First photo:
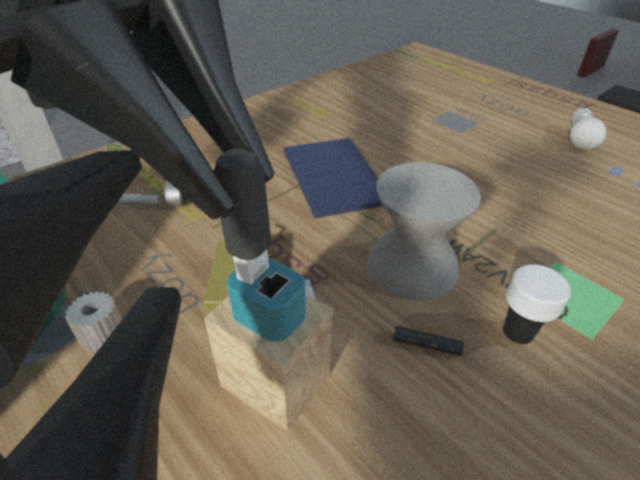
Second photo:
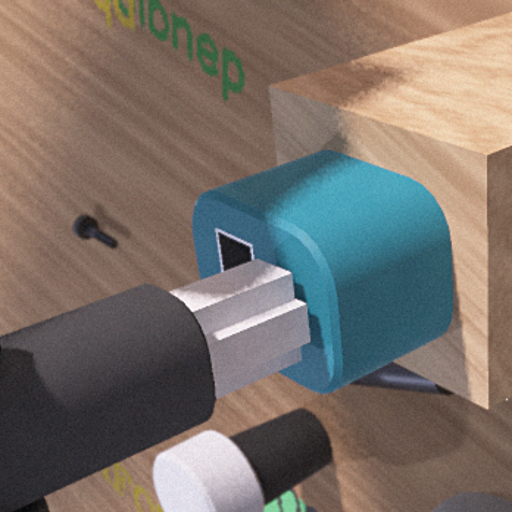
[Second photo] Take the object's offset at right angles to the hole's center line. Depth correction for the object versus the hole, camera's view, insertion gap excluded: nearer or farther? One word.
farther
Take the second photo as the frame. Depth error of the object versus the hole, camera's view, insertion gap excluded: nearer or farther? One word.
nearer
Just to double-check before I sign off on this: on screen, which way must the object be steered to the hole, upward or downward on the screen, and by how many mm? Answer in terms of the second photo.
Upward, 5.1 mm
